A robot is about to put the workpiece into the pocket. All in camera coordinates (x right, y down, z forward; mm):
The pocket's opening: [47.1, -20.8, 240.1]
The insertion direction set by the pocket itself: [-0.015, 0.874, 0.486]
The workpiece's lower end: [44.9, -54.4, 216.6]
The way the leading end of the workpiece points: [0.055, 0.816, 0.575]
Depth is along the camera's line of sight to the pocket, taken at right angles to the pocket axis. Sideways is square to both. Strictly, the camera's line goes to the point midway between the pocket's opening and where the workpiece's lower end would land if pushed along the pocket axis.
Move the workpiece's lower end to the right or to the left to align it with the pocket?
right
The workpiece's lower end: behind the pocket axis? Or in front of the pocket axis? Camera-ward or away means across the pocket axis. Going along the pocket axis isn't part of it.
in front
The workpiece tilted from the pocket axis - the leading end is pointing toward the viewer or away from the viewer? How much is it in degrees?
away, 7°
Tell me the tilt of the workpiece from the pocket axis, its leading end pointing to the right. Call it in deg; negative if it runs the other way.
+3
